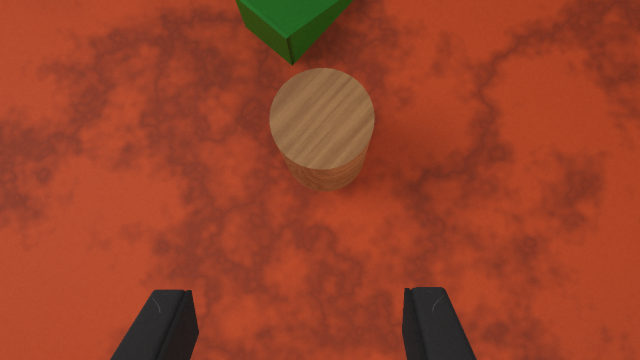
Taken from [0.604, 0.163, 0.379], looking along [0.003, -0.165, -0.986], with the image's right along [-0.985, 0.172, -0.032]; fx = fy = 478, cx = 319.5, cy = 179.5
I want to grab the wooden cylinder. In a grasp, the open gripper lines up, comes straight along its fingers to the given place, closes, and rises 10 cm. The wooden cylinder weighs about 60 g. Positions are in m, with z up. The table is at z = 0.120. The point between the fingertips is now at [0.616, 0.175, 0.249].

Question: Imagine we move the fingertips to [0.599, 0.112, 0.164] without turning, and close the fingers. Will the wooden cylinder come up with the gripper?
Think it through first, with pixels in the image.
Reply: Open fingertips: [267, 146] and [386, 144]
Their height above the table: 0.044 m
Way in: clear.
The fingers overlap it by 0.027 m from their tips.
Width at the pads: 0.043 m
Once gripped, the pads press on it head-on.
Weight: about 60 g
Center of mass: [323, 137]
The pads can hold that.
Answer: Yes

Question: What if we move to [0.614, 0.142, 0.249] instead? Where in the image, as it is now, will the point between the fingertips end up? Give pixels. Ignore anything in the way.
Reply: [286, 188]

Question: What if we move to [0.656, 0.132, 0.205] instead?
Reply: [183, 199]

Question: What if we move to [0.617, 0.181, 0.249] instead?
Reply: [300, 335]

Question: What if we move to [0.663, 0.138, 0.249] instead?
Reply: [109, 204]

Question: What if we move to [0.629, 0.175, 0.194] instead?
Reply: [275, 301]
